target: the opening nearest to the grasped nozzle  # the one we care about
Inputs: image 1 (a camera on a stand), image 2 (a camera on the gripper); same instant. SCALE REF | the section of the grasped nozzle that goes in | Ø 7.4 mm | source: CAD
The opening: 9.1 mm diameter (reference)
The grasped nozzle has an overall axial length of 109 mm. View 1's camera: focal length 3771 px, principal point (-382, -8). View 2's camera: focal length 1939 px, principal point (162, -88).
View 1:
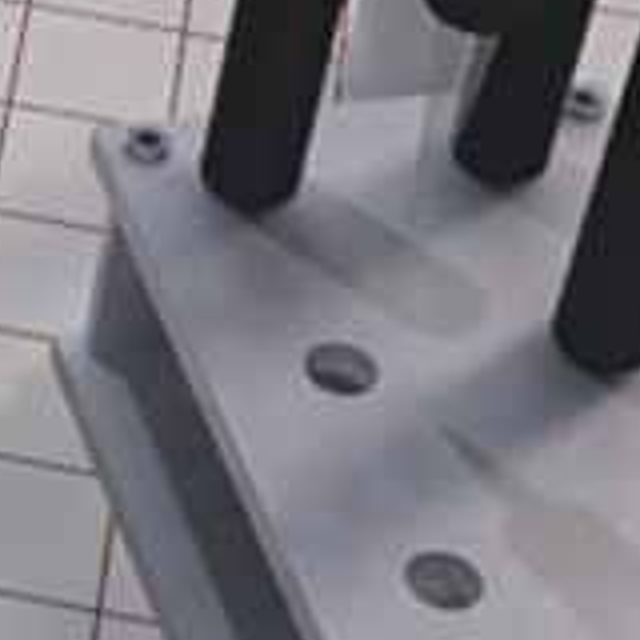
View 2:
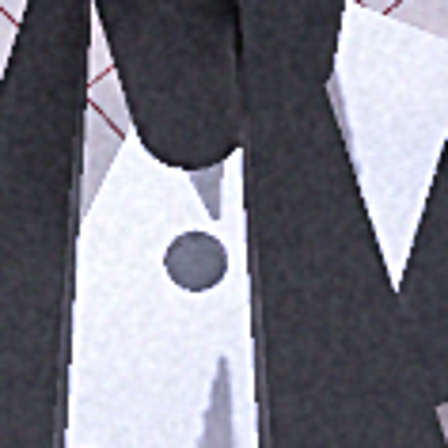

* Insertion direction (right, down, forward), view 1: [-0.06, 0.77, 0.63]
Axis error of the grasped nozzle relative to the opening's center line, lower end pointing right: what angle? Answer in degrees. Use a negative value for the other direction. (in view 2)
5
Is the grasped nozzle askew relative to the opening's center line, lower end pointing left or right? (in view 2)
Right
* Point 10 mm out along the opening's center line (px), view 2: (197, 235)
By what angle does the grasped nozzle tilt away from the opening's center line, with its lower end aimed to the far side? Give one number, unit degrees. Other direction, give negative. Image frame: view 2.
5
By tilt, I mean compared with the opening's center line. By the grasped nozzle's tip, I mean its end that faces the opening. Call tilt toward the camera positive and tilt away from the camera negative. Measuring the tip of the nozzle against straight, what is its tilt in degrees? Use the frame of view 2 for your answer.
-5°
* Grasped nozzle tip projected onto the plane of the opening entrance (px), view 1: (371, 378)
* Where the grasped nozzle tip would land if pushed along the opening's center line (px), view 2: (211, 283)
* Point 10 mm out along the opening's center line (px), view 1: (356, 310)
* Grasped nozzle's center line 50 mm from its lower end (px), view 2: (183, 78)
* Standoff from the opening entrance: 26 mm
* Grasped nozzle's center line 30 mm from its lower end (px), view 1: (463, 48)
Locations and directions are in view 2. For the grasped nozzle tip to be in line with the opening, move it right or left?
Left
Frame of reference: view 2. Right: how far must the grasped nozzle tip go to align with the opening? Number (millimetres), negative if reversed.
-2
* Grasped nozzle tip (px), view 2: (215, 215)
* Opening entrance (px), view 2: (196, 261)
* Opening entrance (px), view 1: (340, 369)
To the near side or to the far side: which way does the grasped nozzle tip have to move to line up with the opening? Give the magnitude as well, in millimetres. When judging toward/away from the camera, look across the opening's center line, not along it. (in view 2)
Far side, 3 mm
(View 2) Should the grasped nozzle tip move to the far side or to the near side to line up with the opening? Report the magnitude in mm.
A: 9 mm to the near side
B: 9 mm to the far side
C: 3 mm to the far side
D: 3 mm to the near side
C
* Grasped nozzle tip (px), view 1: (413, 222)
